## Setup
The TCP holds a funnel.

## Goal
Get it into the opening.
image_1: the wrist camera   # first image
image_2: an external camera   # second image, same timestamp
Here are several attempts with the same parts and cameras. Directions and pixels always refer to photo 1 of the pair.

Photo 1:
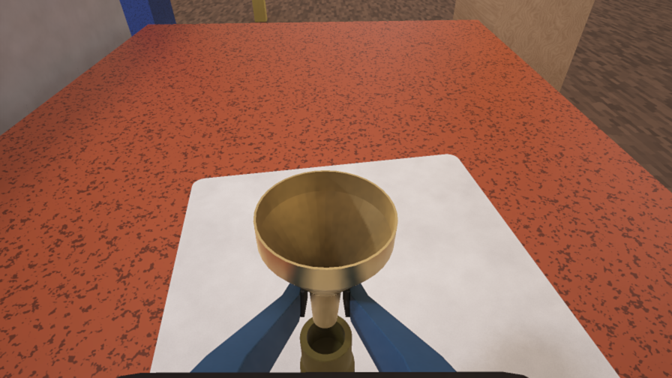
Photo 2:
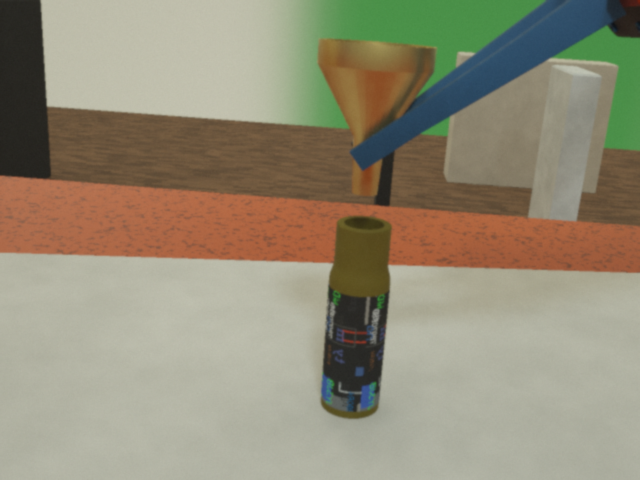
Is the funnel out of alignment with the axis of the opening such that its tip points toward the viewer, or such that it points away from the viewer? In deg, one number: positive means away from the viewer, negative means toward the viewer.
0.5

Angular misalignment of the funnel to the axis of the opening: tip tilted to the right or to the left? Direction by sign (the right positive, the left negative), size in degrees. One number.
-1.9
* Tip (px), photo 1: (325, 317)
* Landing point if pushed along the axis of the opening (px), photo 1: (325, 333)

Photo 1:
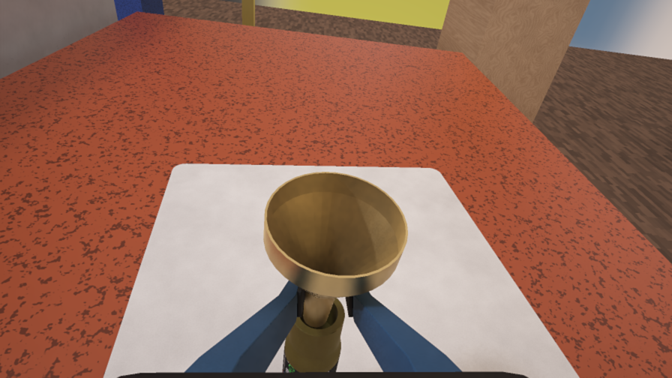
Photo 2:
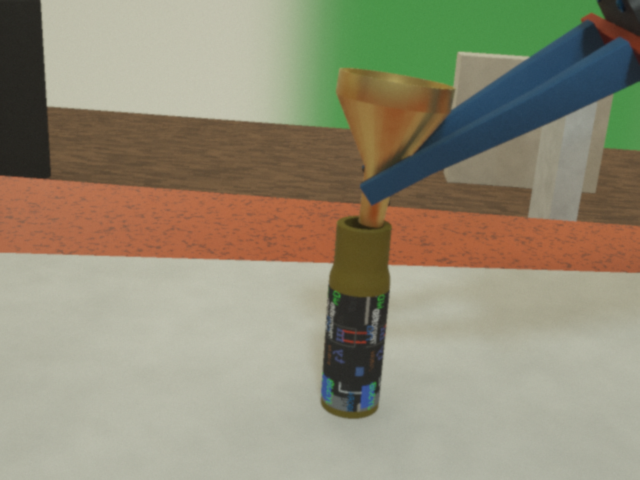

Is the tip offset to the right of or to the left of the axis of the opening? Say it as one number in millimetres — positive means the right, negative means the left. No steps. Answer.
-1

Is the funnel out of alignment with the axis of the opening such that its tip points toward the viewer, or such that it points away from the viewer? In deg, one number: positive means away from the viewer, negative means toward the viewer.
5.2

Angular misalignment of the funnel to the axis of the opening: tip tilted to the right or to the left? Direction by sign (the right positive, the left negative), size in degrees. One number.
-2.2
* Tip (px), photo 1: (315, 315)
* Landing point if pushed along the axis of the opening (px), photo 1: (315, 316)

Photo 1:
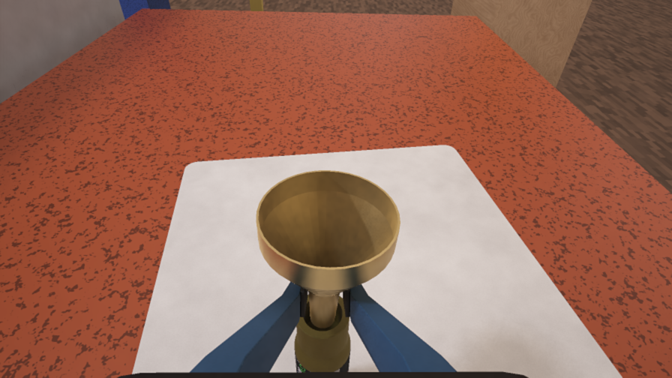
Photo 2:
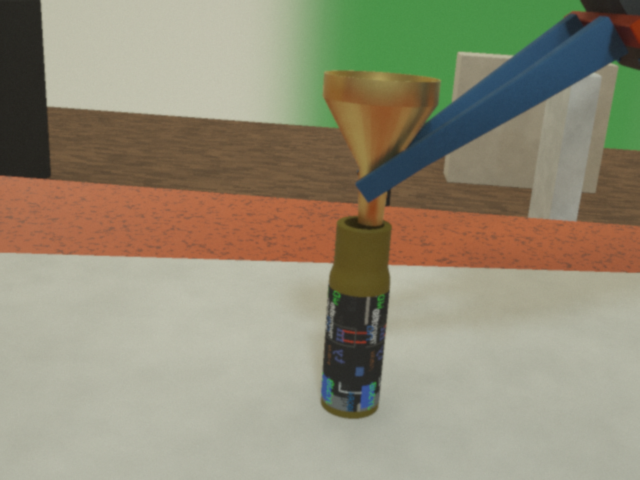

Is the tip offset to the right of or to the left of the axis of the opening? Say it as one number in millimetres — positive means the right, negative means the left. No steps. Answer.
0

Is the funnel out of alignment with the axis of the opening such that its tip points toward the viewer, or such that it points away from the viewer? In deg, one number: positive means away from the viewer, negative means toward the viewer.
-0.1

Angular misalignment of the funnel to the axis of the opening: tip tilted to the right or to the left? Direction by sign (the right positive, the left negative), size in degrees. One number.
-1.8
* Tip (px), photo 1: (322, 317)
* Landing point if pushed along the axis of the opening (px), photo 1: (322, 317)

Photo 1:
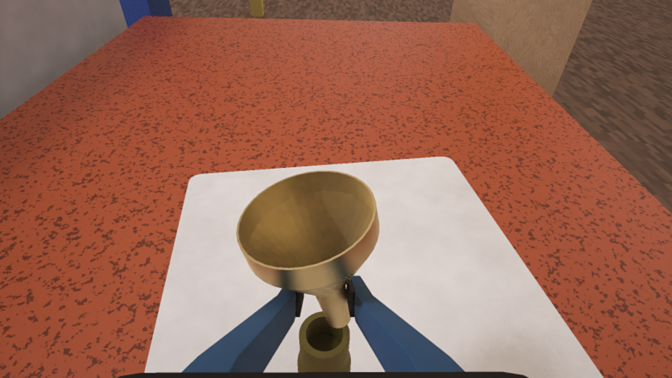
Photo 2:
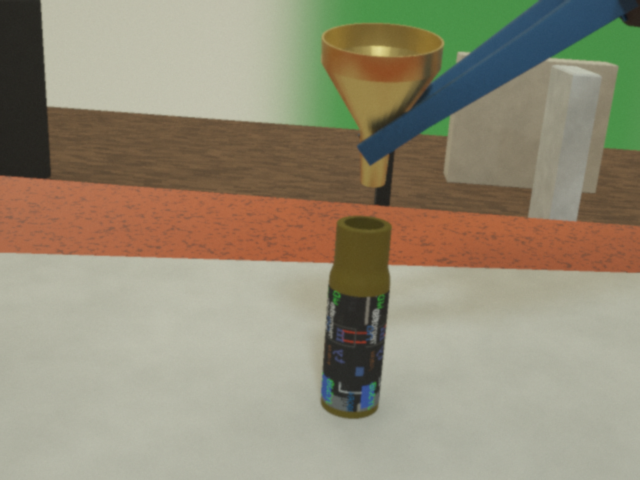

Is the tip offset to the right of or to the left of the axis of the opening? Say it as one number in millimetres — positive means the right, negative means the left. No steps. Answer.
7

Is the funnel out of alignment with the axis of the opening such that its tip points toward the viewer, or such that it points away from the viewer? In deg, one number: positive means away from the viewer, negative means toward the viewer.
-0.5

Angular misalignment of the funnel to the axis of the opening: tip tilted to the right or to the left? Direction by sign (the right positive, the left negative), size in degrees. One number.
12.2
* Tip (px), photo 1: (339, 316)
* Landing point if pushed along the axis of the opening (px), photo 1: (338, 337)

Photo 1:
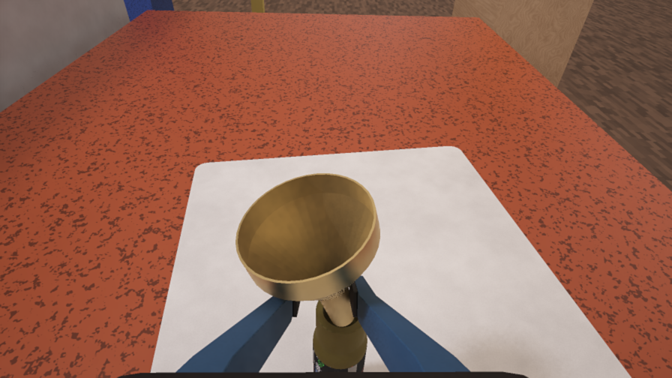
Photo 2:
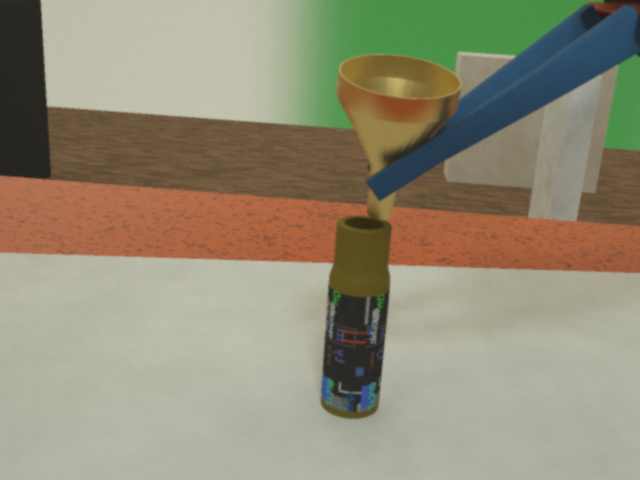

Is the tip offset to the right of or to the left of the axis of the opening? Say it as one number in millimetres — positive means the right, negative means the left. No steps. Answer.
1

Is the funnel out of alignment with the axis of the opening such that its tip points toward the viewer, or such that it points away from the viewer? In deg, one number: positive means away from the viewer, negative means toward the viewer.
4.1

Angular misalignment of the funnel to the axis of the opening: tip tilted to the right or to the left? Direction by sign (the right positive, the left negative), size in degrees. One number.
13.5
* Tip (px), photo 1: (342, 315)
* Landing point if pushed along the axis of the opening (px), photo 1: (342, 321)

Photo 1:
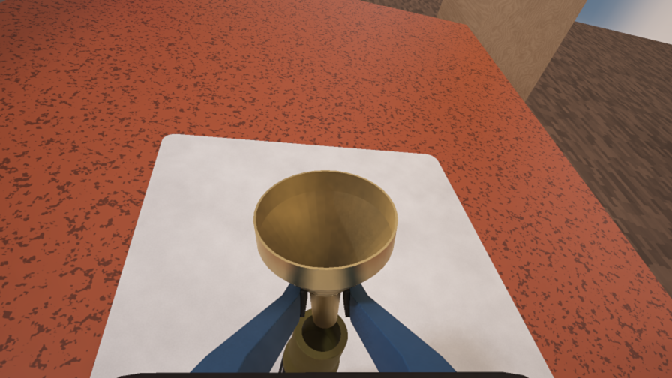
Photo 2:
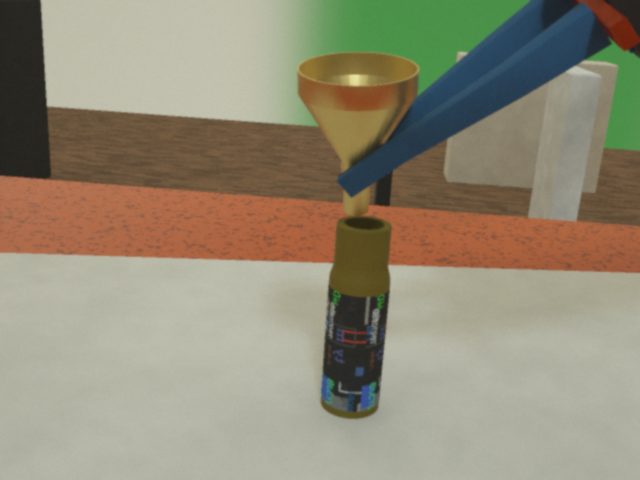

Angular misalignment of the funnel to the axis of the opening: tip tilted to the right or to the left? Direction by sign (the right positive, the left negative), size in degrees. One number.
11.0
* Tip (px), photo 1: (325, 317)
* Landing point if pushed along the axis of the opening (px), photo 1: (322, 323)
